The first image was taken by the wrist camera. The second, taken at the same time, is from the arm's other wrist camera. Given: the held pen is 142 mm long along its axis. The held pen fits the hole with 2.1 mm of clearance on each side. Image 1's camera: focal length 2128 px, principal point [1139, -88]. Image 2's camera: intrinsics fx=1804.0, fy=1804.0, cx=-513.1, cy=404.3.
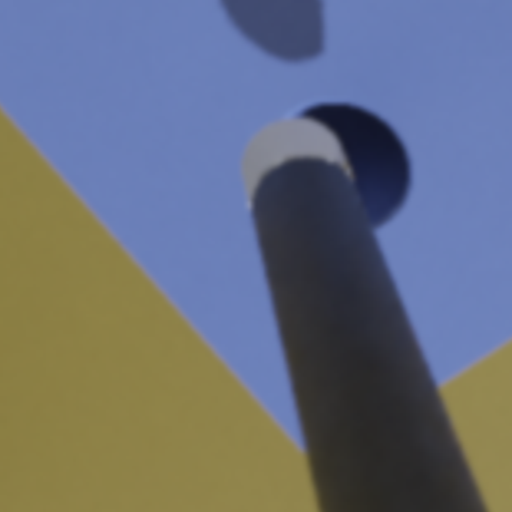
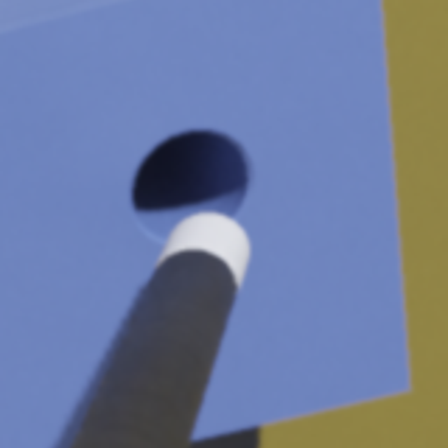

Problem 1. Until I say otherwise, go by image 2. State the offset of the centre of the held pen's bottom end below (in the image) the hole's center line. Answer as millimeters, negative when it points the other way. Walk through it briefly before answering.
Leading end at [208, 249], hole at [191, 188]
Gap along the axis ≈ 8.1 mm
Pushed straight in, it lands at [181, 224]
Its miss has a component of 36.3 px toward the bottom of the picture
Scale that way ≈ 8.99 px/mm
Offset = 36.3 / 8.99 = 4.0 mm
=> 4.0
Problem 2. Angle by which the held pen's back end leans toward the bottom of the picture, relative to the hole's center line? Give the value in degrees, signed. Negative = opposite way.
-2
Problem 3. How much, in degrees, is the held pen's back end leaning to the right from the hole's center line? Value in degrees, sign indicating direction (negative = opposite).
-25
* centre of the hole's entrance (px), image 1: [338, 167]
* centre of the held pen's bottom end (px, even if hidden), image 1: [291, 161]
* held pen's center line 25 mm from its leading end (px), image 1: [317, 243]
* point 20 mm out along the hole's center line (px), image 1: [254, 262]
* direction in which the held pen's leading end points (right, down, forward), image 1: [-0.43, -0.14, 0.89]
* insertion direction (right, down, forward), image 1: [-0.02, -0.27, 0.96]
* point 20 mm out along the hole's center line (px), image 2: [261, 250]
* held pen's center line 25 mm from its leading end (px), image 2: [180, 320]
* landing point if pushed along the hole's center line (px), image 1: [324, 126]
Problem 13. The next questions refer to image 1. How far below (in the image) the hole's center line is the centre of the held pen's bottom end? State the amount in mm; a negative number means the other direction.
-4.0
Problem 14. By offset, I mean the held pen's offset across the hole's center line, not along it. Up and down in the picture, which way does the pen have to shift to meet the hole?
Down
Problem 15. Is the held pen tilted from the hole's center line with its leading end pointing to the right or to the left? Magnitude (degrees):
24 degrees left
